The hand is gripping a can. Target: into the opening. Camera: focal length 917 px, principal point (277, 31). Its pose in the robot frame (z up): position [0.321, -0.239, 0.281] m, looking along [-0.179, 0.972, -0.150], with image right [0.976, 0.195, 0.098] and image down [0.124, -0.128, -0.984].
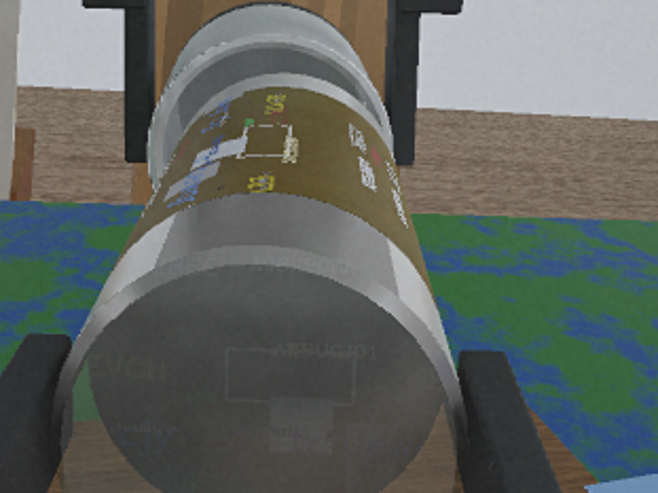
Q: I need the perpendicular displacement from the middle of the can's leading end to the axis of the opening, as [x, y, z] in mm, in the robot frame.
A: [-3.8, -0.9, 2.9]

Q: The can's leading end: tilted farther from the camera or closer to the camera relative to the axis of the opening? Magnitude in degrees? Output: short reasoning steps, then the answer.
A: If it were straight, the can would be seen about 19° from end-on
It's seen about 19° from end-on
Its rear end leans 19 - 19 = 0°
=> 0 degrees

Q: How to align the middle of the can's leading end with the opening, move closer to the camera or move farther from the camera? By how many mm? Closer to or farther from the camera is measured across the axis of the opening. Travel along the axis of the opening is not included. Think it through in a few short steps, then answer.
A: Leading end at (284, 180), opening at (270, 154)
Gap along the axis ≈ 13.0 mm
Pushed straight in, it lands at (282, 165)
Its miss has a component of 11.4 px farther from the camera
Scale that way ≈ 3.35 px/mm
Offset = 11.4 / 3.35 = 3.4 mm
=> 3.4 mm closer

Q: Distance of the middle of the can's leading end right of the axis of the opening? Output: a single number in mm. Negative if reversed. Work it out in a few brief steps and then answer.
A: Leading end at (284, 180), opening at (270, 154)
Gap along the axis ≈ 13.0 mm
Pushed straight in, it lands at (282, 165)
Its miss has a component of 11.9 px right
Scale that way ≈ 3.48 px/mm
Offset = 11.9 / 3.48 = 3.4 mm
=> 3.4

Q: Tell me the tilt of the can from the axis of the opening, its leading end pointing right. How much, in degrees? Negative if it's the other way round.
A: 3

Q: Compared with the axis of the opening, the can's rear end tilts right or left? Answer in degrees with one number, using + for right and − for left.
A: -3

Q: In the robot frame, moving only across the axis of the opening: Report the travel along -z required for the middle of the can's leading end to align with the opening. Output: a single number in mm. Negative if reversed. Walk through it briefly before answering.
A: Move right ≈ -3.4 mm, along [0.96, 0.21, 0.16]
Move farther from the camera ≈ -3.4 mm, along [0.15, 0.05, -0.99]
z: -3.4 × 0.16 + -3.4 × -0.99 = 2.8 mm
=> -2.8
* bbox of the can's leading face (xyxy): [181, 79, 387, 278]
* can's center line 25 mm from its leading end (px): (280, 213)
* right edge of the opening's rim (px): (377, 148)
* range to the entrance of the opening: 26.5 cm
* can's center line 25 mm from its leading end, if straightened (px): (286, 214)
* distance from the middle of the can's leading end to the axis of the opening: 4.8 mm
